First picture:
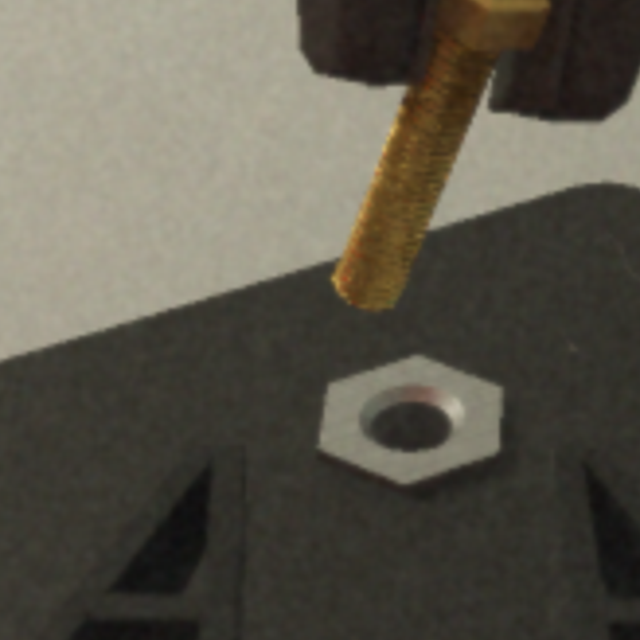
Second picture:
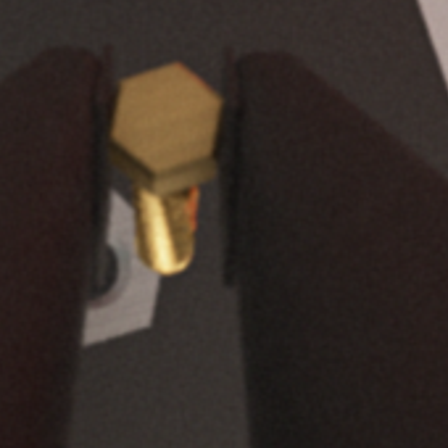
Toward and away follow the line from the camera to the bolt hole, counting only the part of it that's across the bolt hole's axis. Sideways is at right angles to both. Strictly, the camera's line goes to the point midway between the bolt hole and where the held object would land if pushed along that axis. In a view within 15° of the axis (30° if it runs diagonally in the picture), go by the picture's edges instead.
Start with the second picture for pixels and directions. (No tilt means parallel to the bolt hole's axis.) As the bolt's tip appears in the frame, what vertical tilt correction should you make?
Tip tilted up
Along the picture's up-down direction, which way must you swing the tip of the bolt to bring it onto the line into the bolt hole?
Upward
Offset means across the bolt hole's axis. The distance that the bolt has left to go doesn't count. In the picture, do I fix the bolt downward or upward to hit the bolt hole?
Fix it upward in the picture.
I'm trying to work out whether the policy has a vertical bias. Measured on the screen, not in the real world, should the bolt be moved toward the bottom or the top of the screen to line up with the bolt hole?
Top
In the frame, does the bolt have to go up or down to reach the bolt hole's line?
It has to go up in the frame.
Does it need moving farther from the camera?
No.
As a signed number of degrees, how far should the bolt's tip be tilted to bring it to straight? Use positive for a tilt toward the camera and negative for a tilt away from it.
+12.3°
